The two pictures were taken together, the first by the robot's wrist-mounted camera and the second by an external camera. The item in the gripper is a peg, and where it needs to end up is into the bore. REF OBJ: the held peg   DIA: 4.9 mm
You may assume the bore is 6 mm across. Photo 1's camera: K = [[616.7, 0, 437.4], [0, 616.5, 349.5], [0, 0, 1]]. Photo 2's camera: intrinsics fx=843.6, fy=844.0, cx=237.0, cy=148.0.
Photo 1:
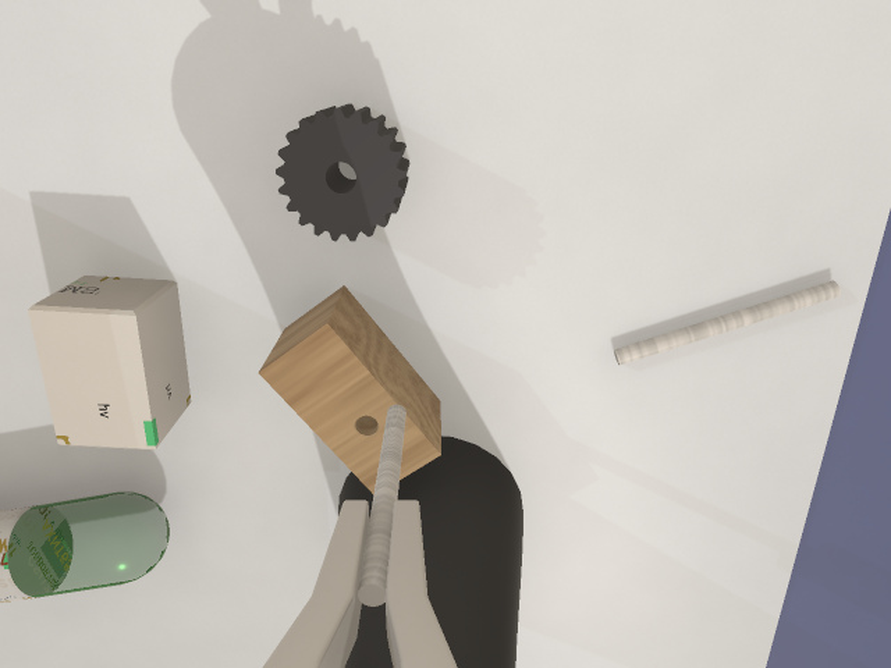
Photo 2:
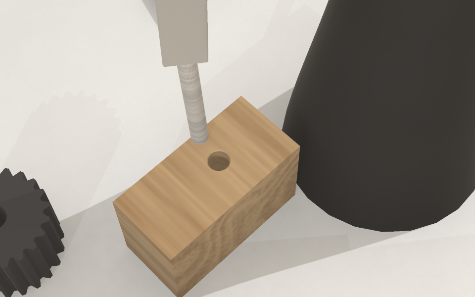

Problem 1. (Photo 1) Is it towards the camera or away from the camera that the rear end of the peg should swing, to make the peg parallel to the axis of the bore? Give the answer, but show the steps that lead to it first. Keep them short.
If it were straight, the peg would be seen about 30° from end-on
It's seen about 28° from end-on
Its rear end leans 30 - 28 = 2° towards the camera, so its leading end points away from the camera
=> away
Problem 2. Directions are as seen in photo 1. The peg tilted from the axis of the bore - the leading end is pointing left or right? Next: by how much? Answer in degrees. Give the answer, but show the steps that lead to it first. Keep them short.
Leading end at (396, 412)
50 mm back along its center line: (379, 539)
If it were straight, that would be at (380, 547)
The difference has a component of 1.8 px left
At about 5.35 px/mm, that's 1.8 / 5.35 = 0.3 mm
Its rear end leans asin(0.3 / 50) = 0° that way
=> 0 deg
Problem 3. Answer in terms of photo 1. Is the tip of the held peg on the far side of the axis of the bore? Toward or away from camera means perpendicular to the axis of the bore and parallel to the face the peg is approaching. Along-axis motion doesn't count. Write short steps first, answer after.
Photo 1: leading end at (396, 412), bore at (366, 426)
Photo 2: leading end at (199, 136), bore at (218, 160)
Let g be the gap along the axis, d the offset away from photo 1's camera, and s the offset to the right in photo 1
s ≈ 7.2 mm
In photo 1 it looks -4.9 mm out along the axis: 0.53 g + 0.85 d - 0.03 s = -4.9
In photo 2 it looks -4.8 mm across the axis (right is positive): 0.99 d + 0.11 s = -4.8
Solving: g = 0.2 mm, d = -5.6 mm
=> no
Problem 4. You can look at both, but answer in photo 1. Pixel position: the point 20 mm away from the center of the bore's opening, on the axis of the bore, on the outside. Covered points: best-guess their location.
(357, 470)
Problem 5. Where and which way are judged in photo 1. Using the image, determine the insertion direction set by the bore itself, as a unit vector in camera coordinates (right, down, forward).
[0.00, -0.41, 0.91]
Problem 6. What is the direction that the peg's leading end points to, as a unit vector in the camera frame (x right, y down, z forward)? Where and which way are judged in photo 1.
[0.00, -0.38, 0.93]
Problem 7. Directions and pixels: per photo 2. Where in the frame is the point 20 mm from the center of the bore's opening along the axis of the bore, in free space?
(216, 122)
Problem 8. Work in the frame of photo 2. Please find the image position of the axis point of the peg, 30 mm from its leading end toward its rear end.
(189, 75)
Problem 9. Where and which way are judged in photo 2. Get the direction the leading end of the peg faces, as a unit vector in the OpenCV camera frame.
[0.05, 0.49, 0.87]
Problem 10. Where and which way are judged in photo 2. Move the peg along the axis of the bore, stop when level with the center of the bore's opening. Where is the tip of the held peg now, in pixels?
(199, 136)
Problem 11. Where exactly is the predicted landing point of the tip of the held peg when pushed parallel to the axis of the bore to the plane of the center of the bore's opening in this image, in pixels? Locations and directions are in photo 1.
(396, 412)
